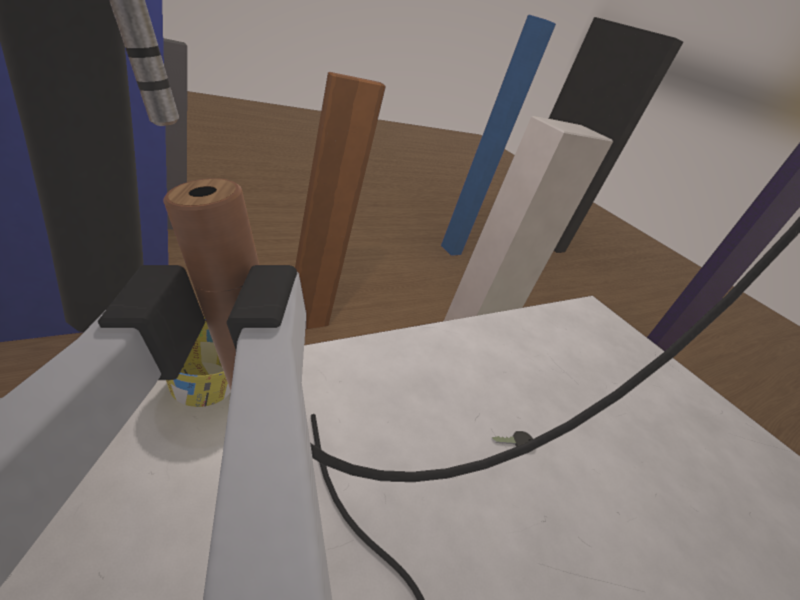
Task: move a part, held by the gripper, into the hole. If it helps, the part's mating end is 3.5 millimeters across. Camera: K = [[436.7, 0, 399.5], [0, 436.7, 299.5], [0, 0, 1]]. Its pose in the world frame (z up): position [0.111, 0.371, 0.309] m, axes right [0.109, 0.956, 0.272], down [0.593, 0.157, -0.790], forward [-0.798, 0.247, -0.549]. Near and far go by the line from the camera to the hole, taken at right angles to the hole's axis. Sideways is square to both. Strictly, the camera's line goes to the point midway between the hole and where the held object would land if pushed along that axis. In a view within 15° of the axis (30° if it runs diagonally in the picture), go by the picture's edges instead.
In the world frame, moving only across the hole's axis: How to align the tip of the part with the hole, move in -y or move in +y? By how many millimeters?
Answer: 0 mm
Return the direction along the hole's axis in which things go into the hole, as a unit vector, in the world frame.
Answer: [-0.02, 0.28, -0.96]
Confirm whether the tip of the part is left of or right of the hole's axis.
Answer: Left
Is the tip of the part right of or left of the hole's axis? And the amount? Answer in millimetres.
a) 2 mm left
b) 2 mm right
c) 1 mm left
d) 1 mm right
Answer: a
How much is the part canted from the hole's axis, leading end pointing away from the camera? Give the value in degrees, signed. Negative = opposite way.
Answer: 0
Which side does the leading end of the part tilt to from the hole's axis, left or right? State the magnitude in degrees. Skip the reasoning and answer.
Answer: 0 deg
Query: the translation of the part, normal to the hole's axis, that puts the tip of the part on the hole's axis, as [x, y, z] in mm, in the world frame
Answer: [-5.2, 0.2, 0.1]
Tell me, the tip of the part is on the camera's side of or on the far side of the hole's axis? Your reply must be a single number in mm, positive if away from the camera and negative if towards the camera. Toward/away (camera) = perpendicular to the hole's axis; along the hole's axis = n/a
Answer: -5
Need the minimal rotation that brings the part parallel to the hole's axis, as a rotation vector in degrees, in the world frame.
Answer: [0, 0, 0]
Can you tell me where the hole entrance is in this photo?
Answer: (202, 191)
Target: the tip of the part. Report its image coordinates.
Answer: (165, 123)
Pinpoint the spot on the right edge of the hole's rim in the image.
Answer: (216, 189)
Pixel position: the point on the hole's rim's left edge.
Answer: (188, 194)
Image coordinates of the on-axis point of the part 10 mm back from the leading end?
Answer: (137, 32)
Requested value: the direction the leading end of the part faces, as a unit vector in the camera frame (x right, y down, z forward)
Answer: [0.00, 0.79, 0.61]
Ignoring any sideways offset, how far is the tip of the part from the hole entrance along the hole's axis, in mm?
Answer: 12 mm
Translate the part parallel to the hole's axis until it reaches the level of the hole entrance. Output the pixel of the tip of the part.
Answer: (192, 206)
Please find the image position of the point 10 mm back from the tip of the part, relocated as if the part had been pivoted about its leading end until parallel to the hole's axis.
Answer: (137, 32)
